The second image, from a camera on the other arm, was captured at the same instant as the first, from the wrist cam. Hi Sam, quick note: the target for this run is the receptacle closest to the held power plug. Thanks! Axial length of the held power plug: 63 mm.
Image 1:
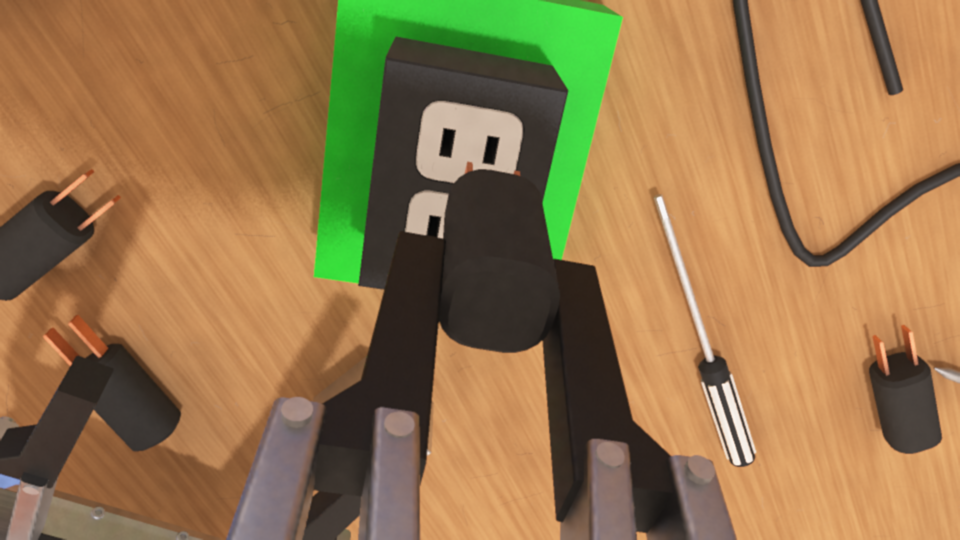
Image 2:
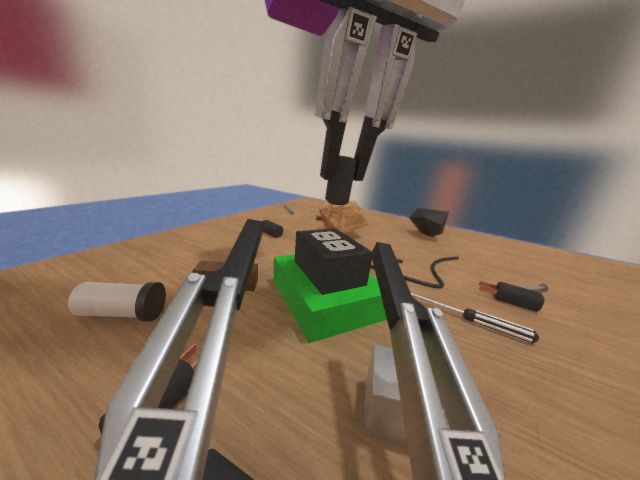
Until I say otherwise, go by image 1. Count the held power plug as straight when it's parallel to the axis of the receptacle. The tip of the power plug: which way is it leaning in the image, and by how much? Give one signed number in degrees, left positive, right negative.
-2°

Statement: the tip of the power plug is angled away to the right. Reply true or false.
true

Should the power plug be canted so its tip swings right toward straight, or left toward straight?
Left

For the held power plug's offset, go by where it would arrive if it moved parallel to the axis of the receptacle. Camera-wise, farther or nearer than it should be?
Farther

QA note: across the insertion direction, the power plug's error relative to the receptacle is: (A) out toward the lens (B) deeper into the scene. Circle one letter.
B

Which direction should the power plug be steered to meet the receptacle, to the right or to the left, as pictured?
It should be steered to the left.

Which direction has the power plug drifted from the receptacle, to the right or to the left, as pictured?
It has drifted to the right.

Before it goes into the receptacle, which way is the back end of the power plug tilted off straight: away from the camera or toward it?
The back end is tilted 5° away from the camera.

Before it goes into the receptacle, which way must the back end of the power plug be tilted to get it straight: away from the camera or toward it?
The back end must be tilted 5° toward the camera.
